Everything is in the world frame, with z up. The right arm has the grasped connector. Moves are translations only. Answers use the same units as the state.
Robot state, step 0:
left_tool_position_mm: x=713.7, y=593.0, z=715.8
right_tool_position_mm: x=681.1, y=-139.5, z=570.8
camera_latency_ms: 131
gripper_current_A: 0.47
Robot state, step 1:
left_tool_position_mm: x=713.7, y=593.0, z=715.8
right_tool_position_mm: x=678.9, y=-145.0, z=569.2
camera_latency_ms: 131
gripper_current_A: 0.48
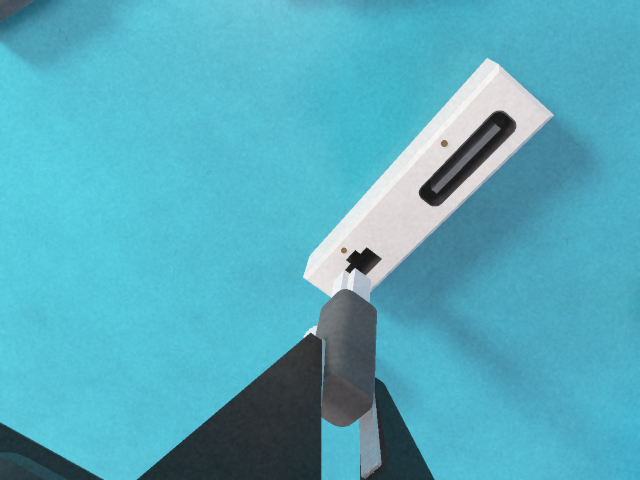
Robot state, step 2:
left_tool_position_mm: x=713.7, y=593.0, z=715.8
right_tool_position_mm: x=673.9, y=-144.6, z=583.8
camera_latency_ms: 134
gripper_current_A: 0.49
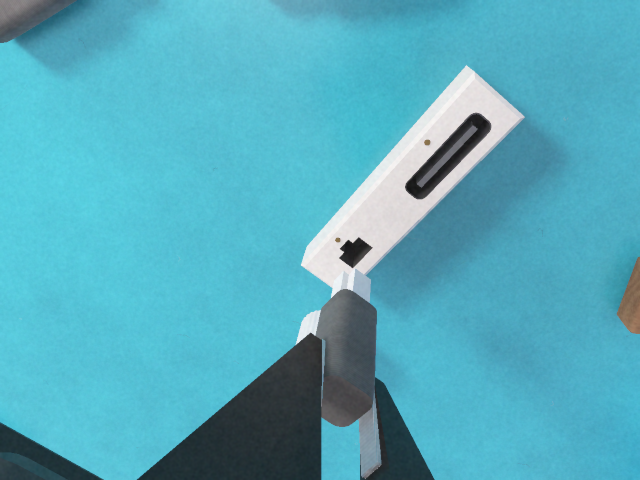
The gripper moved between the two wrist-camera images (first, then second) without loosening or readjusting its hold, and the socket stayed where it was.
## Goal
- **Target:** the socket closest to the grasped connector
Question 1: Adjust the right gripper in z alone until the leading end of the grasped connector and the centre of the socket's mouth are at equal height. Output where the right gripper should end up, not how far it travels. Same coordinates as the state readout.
x=673.9, y=-144.6, z=562.0
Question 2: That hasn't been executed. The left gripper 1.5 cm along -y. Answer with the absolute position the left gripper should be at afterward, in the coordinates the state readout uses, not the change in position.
x=713.7, y=578.0, z=715.8
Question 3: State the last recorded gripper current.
0.49 A
